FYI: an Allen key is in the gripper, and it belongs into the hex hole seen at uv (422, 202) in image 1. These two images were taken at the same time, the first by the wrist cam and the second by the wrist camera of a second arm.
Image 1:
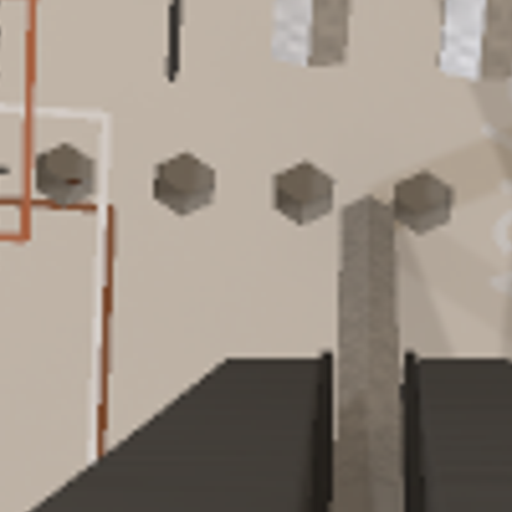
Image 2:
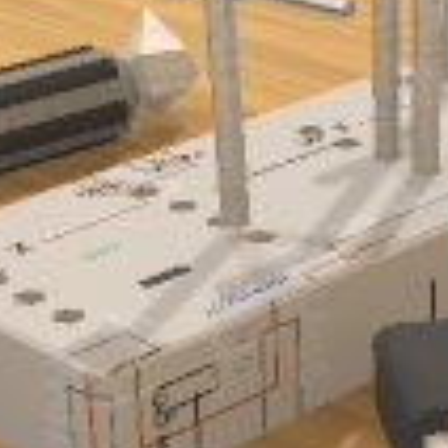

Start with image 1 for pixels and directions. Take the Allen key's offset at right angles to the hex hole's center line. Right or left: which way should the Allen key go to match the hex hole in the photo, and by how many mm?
Right, 4 mm
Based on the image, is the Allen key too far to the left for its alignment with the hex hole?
Yes
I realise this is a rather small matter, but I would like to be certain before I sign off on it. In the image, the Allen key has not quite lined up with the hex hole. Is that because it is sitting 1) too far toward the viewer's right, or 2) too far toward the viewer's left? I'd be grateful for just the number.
2
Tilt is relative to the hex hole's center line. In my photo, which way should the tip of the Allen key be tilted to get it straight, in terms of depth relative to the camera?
Away from the camera
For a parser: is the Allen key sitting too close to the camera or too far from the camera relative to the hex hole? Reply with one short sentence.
It is too far from the camera.
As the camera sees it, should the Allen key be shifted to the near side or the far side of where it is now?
the near side
